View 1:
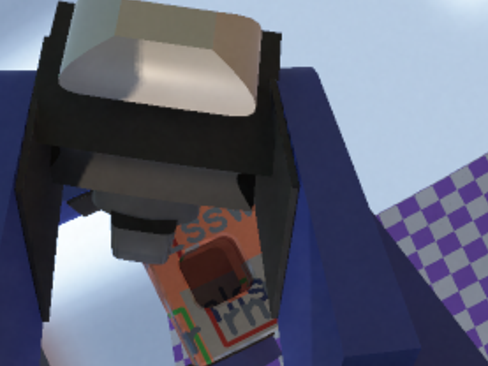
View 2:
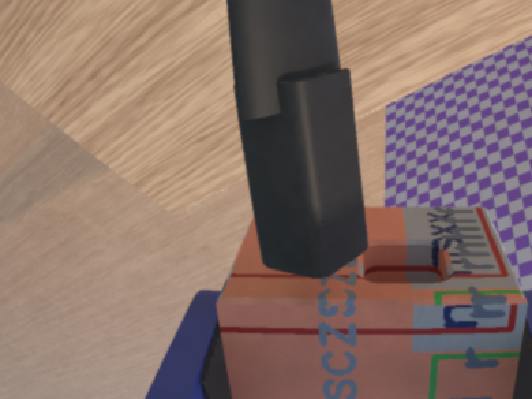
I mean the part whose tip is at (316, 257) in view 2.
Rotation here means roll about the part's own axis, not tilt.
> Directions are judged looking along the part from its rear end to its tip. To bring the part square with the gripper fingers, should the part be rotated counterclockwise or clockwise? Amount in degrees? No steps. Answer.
Counterclockwise, 9 degrees
